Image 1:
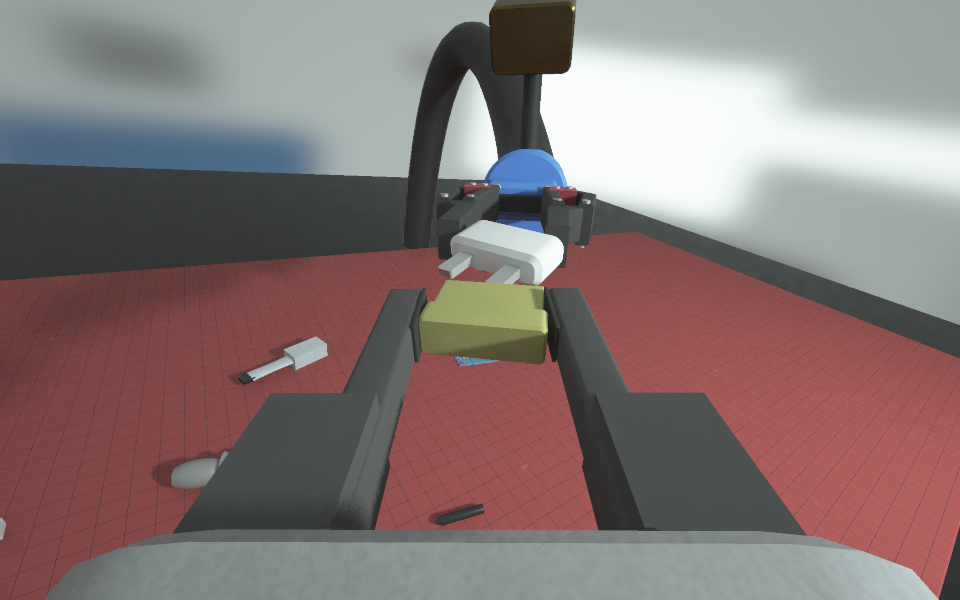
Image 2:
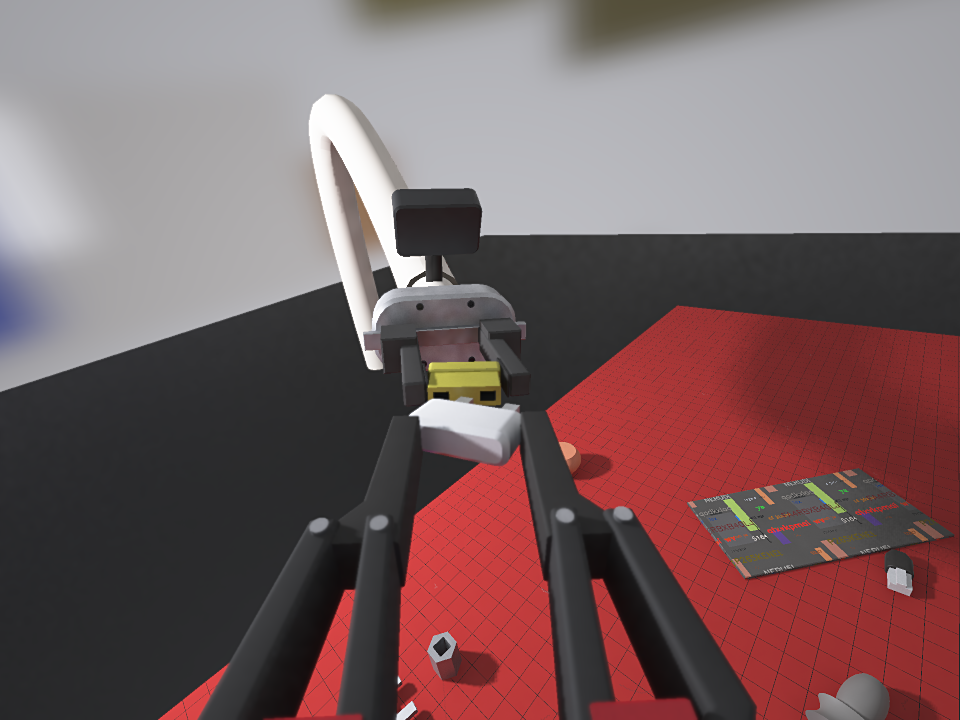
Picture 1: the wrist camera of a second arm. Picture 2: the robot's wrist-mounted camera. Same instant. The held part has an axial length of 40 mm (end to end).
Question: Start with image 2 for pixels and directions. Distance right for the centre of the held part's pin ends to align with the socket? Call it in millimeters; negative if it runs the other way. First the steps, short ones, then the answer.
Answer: Leading end at (489, 404), socket at (464, 396)
Gap along the axis ≈ 9.6 mm
Pushed straight in, it lands at (488, 394)
Its miss has a component of 24.1 px right
Scale that way ≈ 2.12 px/mm
Offset = 24.1 / 2.12 = 11.4 mm
Answer: -11.4
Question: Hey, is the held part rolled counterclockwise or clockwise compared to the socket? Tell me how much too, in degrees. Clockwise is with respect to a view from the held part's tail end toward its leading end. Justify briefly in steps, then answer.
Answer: Across its leading end, its midline runs from (461, 400) to (519, 409)
Matched to the socket, that would run from (461, 399) to (519, 409)
So it's rolled about 1° counterclockwise
Answer: counterclockwise, 1°
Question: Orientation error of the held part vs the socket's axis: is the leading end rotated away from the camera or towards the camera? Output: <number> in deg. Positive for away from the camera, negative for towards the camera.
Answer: 7
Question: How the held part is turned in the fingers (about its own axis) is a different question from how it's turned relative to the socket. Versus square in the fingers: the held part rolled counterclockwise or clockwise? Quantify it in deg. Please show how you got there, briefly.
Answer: Across its leading end, its midline runs from (461, 400) to (519, 409)
Square in the fingers, that would run from (461, 400) to (519, 408)
So it's rolled about 1° clockwise
Answer: clockwise, 1°
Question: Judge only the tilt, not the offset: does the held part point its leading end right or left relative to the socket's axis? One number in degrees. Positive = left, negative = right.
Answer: -24
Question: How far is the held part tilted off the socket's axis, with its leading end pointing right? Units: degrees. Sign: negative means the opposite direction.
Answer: 24
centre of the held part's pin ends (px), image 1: (467, 280)
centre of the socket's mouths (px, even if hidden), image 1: (493, 296)
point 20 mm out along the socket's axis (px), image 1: (500, 272)
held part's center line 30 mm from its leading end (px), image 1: (507, 249)
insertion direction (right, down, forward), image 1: [-0.17, 0.48, -0.86]
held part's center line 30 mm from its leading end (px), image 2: (462, 431)
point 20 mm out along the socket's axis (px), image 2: (464, 417)
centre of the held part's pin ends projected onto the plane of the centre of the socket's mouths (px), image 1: (461, 292)
